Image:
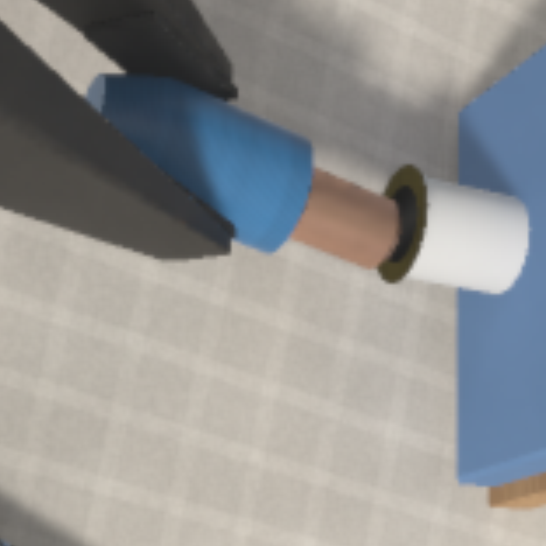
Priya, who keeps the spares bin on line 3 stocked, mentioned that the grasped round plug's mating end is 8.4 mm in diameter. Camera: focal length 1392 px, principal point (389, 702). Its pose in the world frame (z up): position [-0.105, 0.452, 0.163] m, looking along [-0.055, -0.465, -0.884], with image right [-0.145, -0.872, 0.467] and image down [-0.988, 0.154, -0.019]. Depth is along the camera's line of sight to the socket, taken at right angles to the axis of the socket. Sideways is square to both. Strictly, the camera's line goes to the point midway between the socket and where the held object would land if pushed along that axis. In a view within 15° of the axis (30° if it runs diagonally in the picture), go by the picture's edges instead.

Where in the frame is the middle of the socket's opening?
(399, 224)
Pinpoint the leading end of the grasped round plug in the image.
(387, 238)
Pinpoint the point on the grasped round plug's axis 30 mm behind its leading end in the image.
(154, 142)
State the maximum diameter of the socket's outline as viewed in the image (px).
79 px
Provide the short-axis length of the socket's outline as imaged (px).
33 px
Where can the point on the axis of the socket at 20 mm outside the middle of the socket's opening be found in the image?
(247, 194)
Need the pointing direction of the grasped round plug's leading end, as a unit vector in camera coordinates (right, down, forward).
[0.84, 0.18, 0.51]
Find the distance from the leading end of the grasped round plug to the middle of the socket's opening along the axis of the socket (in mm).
3.4 mm
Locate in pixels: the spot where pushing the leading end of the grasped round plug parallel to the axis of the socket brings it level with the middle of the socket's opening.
(412, 243)
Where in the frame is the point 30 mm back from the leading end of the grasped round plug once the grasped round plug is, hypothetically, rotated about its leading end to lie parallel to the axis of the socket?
(144, 190)
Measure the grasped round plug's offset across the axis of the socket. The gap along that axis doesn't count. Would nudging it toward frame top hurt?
No
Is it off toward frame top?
No
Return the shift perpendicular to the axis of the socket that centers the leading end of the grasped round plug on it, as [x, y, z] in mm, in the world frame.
[3.2, -0.6, -3.3]
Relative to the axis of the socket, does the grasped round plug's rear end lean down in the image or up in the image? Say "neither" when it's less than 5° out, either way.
Up
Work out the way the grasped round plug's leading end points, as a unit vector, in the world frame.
[-0.32, -0.94, -0.06]
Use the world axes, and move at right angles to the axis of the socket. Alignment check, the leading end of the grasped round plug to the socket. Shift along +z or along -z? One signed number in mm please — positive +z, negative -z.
-3.3
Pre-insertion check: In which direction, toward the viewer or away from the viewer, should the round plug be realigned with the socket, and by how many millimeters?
Away from the viewer, 4.3 mm
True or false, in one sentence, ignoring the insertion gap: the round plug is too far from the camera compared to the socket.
False, it is not too far from the camera.
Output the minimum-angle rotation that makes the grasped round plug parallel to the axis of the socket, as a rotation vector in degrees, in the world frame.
[-4, 1, 9]
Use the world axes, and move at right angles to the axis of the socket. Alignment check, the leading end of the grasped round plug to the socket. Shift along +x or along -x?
+x
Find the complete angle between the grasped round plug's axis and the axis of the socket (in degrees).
9.9°
